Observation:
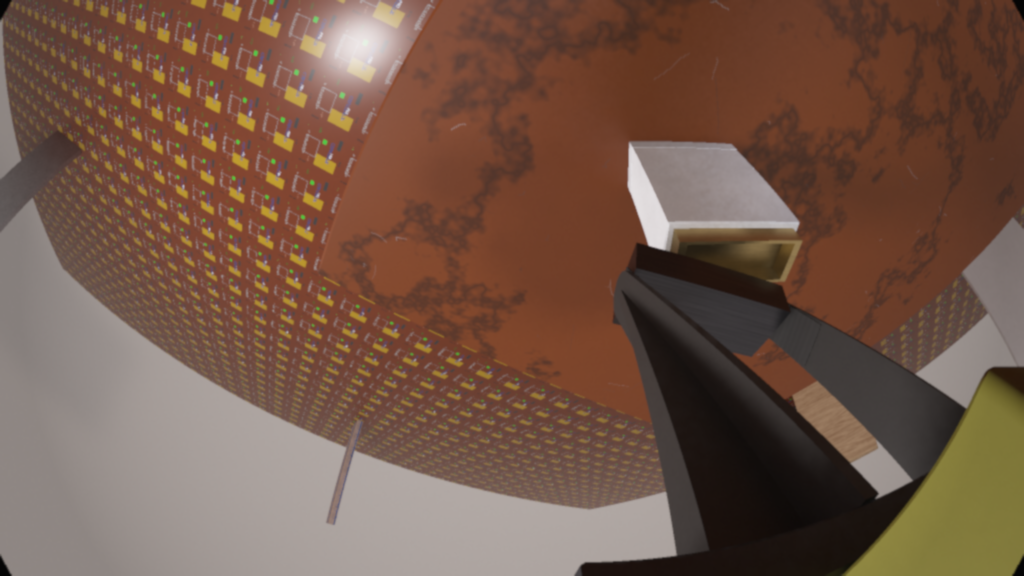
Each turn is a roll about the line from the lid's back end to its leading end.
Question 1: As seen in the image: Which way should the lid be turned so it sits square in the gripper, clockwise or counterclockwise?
Clockwise

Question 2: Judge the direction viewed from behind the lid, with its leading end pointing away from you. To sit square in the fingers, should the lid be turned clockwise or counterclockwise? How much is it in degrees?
Clockwise, 3°
